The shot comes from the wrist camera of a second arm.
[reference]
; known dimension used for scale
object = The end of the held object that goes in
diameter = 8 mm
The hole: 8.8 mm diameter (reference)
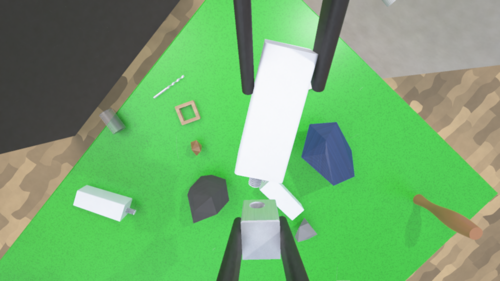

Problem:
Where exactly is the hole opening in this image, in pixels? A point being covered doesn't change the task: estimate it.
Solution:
[257, 204]

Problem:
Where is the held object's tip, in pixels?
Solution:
[254, 184]

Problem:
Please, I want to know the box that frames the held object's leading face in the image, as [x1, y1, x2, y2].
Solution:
[248, 180, 260, 187]

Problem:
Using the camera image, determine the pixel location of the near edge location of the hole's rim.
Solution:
[257, 207]

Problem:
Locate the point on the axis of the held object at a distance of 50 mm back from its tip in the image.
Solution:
[273, 108]

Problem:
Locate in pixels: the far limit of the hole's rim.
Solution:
[257, 202]

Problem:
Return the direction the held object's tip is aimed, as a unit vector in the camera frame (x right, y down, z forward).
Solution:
[-0.20, 0.88, 0.43]

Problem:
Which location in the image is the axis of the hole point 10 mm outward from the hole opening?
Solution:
[256, 189]

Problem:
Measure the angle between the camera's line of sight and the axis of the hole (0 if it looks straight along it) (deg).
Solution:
66 degrees

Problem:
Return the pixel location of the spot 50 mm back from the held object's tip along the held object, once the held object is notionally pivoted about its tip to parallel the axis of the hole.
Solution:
[251, 102]

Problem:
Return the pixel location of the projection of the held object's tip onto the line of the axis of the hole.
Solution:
[256, 183]

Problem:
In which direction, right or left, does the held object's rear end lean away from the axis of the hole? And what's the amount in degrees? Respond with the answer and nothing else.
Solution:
right, 14 degrees

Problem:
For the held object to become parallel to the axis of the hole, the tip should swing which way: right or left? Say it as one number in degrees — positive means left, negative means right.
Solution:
-14

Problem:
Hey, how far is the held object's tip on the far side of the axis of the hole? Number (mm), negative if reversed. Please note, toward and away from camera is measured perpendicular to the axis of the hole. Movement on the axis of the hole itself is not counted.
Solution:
-0.7

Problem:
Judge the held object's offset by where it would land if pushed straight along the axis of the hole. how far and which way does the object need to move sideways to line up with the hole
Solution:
1.2 mm right

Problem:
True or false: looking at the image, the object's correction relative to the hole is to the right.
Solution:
True

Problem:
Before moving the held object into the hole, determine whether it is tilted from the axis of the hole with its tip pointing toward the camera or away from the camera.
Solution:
away

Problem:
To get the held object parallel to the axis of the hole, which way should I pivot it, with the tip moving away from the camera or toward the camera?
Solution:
toward
